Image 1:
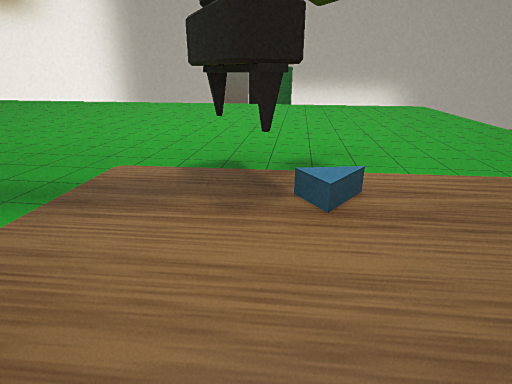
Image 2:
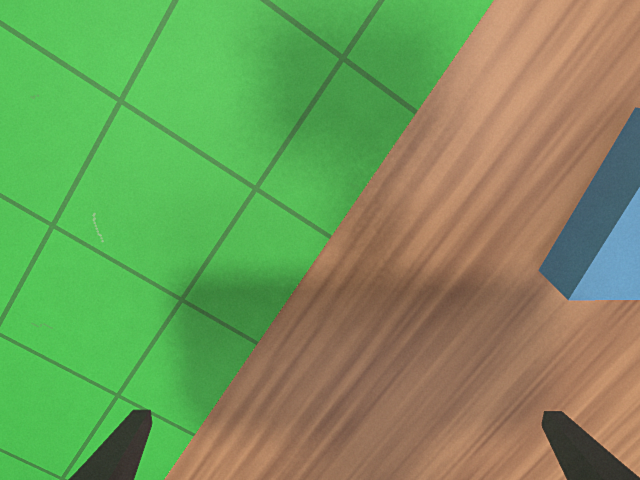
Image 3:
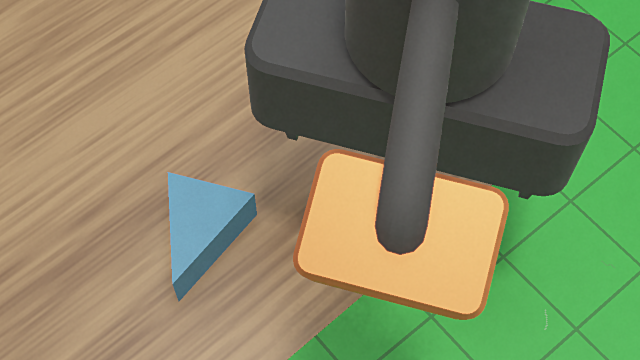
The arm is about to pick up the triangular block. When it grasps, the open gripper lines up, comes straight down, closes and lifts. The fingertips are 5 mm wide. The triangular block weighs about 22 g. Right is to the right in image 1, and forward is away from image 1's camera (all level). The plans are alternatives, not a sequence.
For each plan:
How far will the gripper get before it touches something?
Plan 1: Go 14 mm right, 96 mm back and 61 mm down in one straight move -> About 93 mm
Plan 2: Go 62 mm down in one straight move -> About 50 mm
